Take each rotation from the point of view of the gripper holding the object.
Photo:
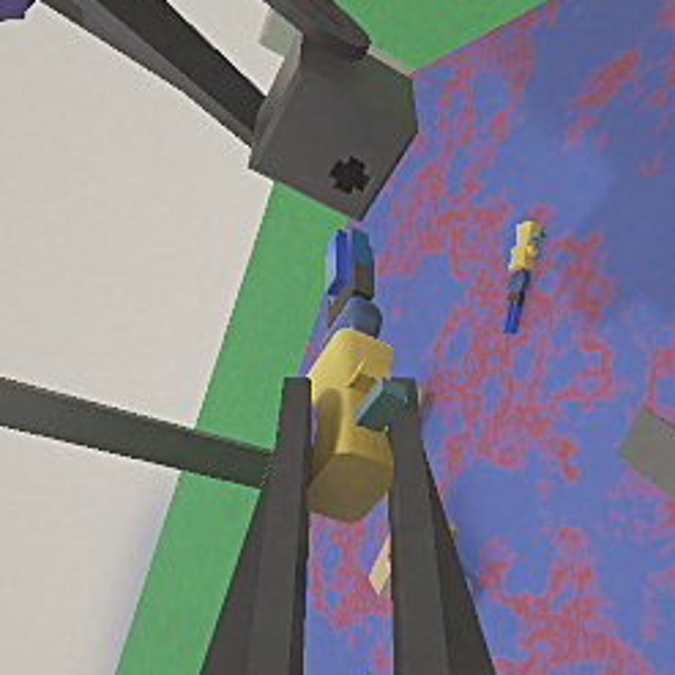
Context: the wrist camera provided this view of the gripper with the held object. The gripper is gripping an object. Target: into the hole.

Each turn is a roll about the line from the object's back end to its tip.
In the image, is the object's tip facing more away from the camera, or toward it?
Away

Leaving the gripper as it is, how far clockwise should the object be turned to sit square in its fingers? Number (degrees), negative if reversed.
-28
